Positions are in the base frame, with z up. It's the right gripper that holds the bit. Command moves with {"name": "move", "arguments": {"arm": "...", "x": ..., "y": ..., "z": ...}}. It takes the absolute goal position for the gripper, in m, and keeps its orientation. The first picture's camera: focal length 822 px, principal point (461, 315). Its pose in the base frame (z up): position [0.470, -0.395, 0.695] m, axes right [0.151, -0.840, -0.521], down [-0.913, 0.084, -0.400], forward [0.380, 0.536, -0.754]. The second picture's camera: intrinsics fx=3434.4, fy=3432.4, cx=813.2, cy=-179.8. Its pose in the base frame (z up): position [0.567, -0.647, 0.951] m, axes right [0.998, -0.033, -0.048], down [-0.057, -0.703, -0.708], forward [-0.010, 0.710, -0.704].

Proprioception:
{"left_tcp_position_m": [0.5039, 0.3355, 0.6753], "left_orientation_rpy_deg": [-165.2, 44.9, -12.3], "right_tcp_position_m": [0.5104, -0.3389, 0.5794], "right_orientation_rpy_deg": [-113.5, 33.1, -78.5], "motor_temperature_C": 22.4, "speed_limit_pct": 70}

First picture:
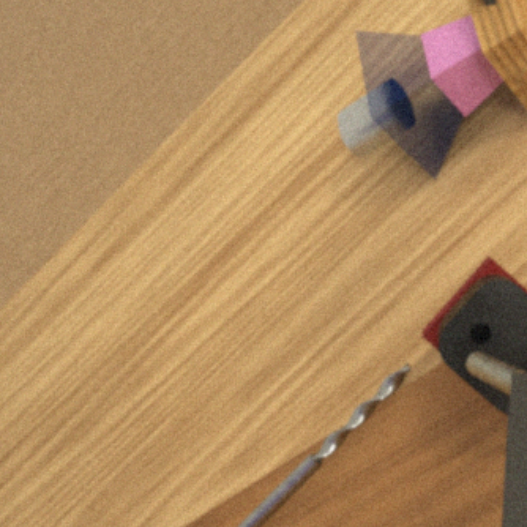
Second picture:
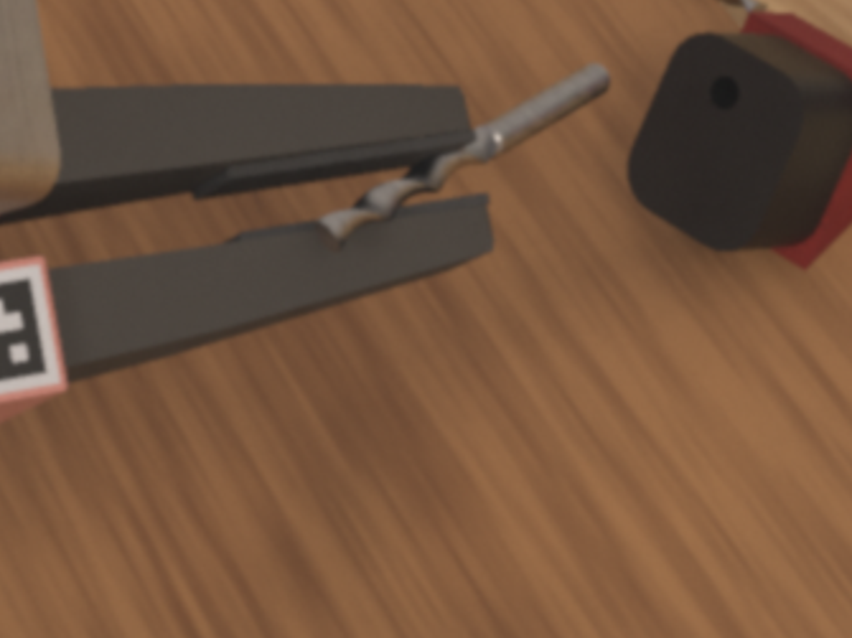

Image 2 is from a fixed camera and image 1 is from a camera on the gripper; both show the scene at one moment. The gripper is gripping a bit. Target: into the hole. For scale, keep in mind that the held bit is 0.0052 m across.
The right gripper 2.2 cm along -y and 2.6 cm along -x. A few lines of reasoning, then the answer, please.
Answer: Now at [0.5104, -0.3389, 0.5794]
Move by [-0.0260, -0.0220, 0.0000]
x: 0.5104 - 0.0260 = 0.4844
y: -0.3389 - 0.0220 = -0.3609
z: 0.5794 + 0.0000 = 0.5794
Final answer: {"name": "move", "arguments": {"arm": "right", "x": 0.4844, "y": -0.3609, "z": 0.5794}}
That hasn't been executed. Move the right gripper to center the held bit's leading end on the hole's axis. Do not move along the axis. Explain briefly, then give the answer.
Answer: Now at [0.5104, -0.3389, 0.5794]
Move by [0.0019, -0.0024, -0.0007]
x: 0.5104 + 0.0019 = 0.5123
y: -0.3389 - 0.0024 = -0.3413
z: 0.5794 - 0.0007 = 0.5787
Final answer: {"name": "move", "arguments": {"arm": "right", "x": 0.5123, "y": -0.3413, "z": 0.5787}}
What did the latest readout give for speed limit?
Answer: 70%
